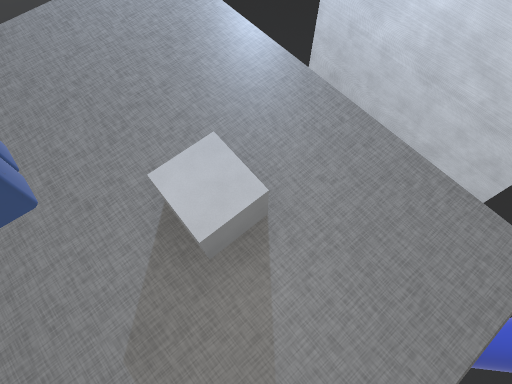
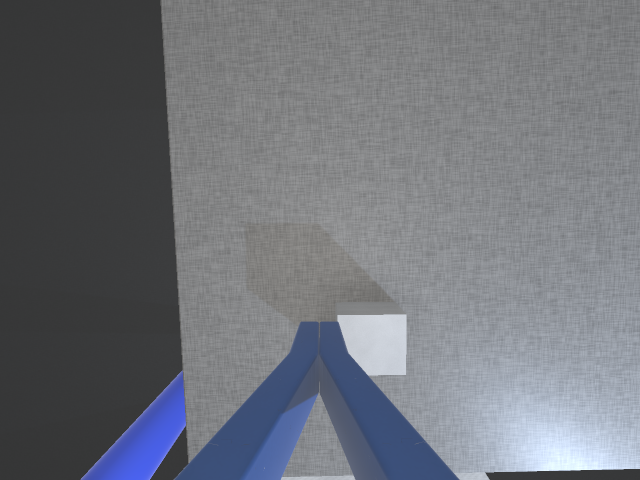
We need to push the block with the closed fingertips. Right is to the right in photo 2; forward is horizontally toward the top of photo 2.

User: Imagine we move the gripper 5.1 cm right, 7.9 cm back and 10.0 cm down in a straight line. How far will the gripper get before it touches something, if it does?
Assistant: All the way
